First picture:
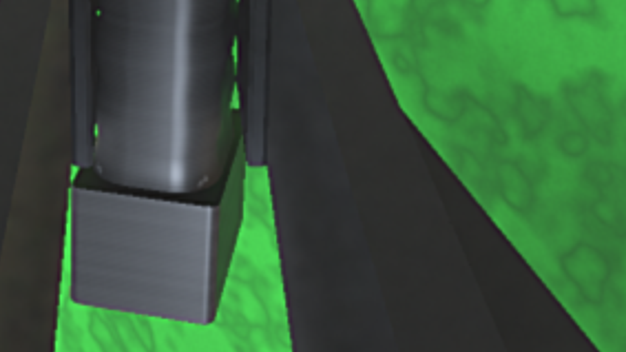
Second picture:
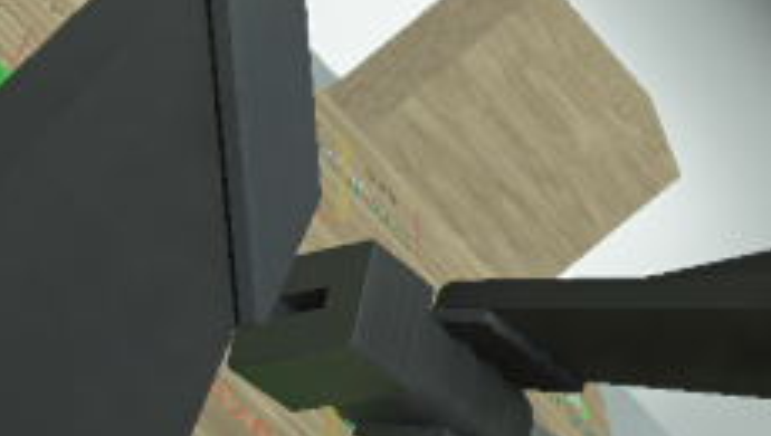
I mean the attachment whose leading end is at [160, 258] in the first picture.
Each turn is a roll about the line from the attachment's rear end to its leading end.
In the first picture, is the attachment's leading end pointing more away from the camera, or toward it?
Away
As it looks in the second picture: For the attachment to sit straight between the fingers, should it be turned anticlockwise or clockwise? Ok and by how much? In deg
13° clockwise
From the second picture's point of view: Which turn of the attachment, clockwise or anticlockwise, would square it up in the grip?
Clockwise
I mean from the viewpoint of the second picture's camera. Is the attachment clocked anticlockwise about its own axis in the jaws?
Yes
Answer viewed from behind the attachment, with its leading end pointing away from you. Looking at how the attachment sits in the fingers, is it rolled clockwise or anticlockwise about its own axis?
Clockwise
